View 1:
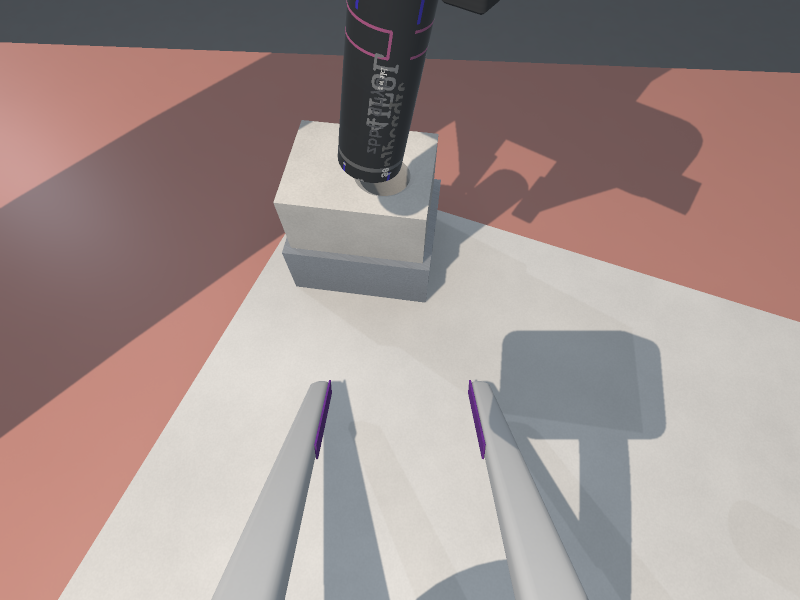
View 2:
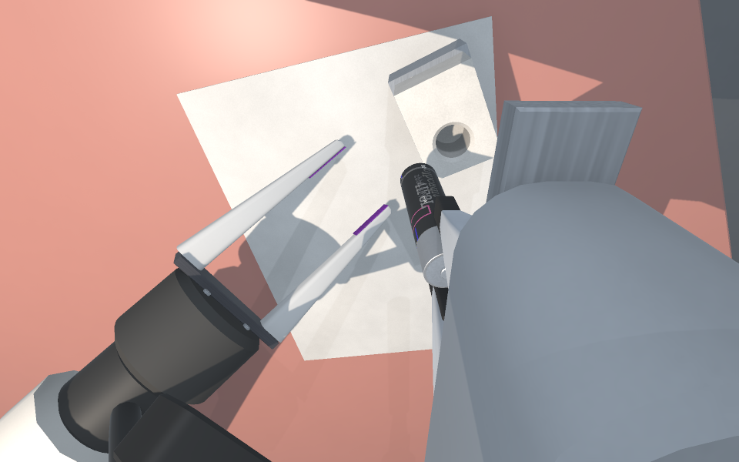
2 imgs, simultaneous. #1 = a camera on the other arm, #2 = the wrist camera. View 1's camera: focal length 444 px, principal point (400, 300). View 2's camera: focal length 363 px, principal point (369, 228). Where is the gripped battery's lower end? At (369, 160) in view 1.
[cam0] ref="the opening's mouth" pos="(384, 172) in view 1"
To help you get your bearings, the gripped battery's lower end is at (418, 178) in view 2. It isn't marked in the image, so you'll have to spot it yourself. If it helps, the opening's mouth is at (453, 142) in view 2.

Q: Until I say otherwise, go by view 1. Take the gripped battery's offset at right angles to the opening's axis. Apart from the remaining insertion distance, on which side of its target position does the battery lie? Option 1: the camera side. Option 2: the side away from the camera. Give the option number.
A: 1

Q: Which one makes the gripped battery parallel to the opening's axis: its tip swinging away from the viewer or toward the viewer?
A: Away

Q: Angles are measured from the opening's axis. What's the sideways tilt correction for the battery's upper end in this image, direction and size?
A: Left, 10°

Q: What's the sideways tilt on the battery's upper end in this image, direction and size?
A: Right, 10°

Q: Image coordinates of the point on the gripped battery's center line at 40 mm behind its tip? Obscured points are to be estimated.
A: (390, 13)

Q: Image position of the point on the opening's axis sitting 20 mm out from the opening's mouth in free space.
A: (382, 127)

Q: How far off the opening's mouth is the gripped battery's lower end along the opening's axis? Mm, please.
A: 27.8 mm

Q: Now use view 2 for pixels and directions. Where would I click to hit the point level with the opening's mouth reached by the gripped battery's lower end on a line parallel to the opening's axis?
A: (416, 158)

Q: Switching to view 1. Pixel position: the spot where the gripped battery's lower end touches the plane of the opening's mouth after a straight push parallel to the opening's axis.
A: (374, 220)

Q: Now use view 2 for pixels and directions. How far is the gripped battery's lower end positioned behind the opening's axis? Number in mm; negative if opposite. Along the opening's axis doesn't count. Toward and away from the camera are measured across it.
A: 3.5

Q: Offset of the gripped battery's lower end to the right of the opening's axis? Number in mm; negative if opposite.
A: -21.5

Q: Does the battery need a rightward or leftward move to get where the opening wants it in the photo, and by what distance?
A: Rightward, 21.5 mm
